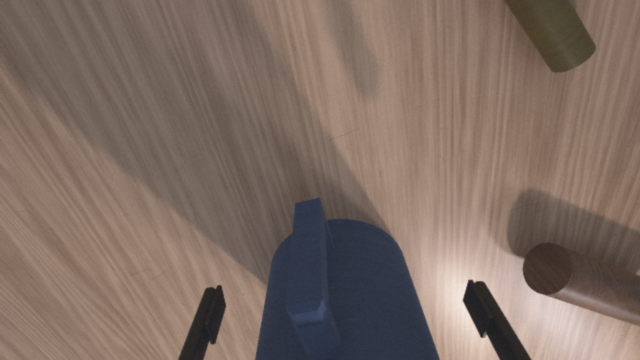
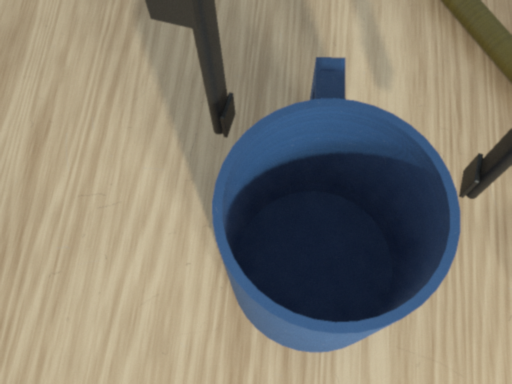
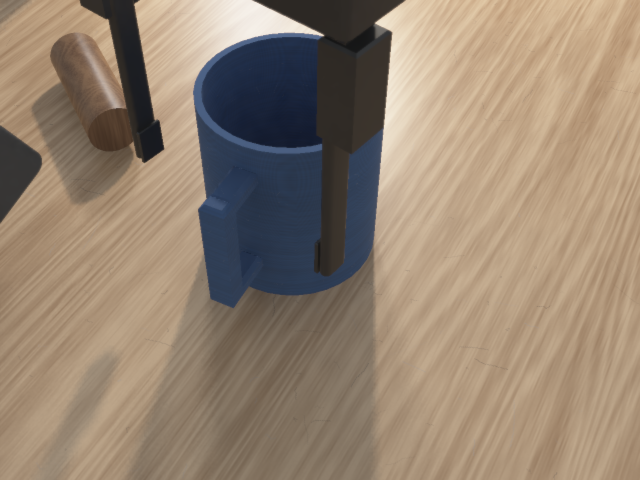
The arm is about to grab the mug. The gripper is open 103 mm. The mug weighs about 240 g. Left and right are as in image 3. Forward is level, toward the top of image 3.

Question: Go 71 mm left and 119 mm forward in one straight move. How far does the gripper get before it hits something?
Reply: About 22 mm
